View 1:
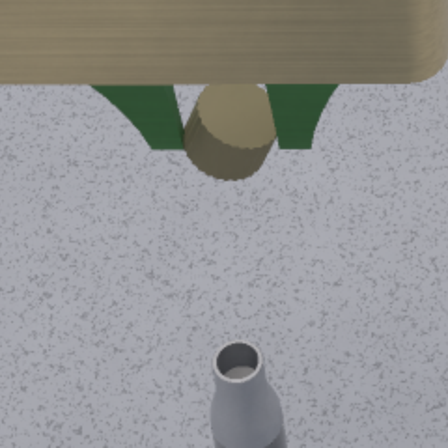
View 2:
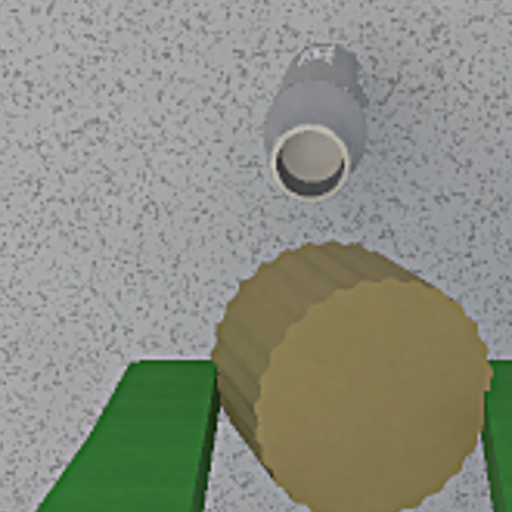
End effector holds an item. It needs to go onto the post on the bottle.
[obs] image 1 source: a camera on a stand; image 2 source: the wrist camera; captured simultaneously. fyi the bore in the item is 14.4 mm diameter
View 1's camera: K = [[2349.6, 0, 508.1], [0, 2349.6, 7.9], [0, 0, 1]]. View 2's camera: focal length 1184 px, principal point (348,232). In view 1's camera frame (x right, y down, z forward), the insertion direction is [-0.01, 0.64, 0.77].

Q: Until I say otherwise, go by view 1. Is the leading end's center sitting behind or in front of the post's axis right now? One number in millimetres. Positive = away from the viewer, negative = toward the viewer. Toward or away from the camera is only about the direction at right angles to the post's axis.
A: +1

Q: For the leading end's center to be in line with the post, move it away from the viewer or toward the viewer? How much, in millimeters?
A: Toward, 1 mm
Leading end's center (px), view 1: (223,145)
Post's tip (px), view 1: (237,360)
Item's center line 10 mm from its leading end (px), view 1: (236,119)
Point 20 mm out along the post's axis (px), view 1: (230,317)
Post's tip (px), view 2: (310,164)
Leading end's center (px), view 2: (321,351)
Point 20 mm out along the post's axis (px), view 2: (304,192)
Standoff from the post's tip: 88 mm
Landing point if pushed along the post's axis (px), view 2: (336,153)
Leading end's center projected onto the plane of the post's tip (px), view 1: (254,354)
